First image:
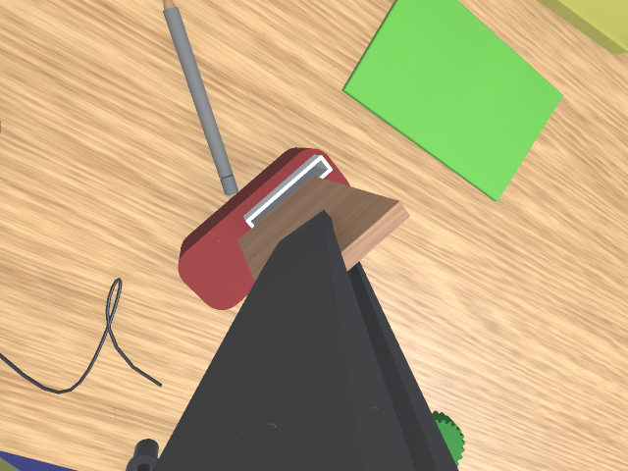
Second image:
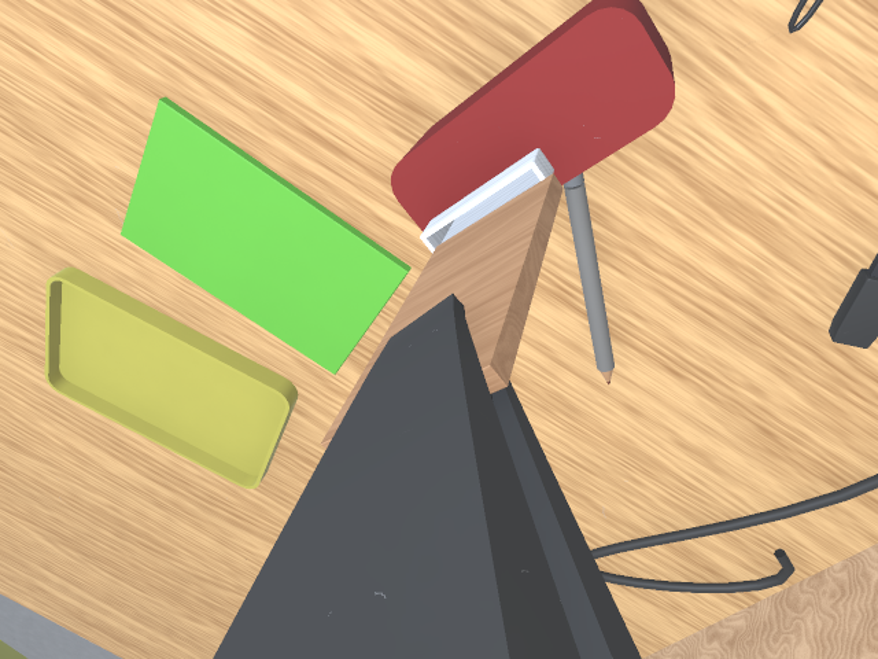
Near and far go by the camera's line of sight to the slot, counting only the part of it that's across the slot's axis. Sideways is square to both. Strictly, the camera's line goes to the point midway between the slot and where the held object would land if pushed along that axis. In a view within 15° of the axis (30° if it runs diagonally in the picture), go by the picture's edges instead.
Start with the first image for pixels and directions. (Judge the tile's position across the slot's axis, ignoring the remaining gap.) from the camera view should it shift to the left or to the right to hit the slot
to the right

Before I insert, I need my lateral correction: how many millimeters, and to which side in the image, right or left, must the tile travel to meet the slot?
8.3 mm, right

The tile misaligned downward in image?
Yes
